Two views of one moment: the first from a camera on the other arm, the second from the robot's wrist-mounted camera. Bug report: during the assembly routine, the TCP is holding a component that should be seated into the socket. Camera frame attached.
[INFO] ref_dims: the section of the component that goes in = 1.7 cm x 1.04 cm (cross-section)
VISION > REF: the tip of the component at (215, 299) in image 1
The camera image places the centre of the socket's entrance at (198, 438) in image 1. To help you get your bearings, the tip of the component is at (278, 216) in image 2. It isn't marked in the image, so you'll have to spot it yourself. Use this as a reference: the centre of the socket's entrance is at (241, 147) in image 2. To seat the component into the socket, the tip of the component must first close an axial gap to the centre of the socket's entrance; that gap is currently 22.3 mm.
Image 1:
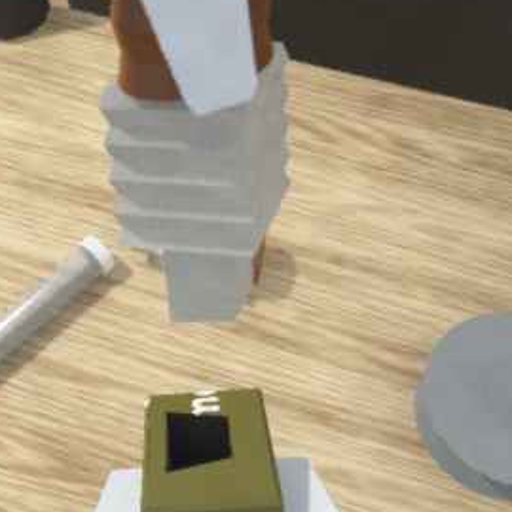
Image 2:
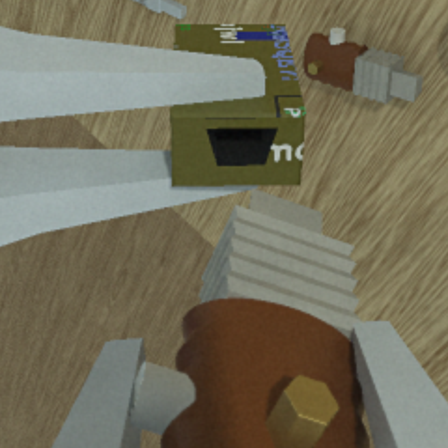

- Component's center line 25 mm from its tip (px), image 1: (205, 163)
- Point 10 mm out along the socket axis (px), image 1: (194, 387)
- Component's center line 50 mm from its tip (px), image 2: (270, 386)
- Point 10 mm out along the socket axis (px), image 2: (243, 169)
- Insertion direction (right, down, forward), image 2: [-0.03, -0.50, 0.87]
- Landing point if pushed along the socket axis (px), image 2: (270, 162)
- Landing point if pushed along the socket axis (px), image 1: (222, 412)

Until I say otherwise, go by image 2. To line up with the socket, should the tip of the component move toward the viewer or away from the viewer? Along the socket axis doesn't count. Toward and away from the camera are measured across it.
Toward

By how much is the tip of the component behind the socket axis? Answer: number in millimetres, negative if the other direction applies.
6

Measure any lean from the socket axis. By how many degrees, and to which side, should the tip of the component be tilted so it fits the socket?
6° to the left

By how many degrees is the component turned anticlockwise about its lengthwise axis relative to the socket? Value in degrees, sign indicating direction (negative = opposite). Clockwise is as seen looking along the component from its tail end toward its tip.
-19

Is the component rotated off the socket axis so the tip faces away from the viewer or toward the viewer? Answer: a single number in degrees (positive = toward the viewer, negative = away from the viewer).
-1

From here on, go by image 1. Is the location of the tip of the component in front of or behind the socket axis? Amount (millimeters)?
Behind, 7 mm

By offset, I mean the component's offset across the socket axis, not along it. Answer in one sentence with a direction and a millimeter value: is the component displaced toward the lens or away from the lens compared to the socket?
It is displaced 7 mm away from the lens.
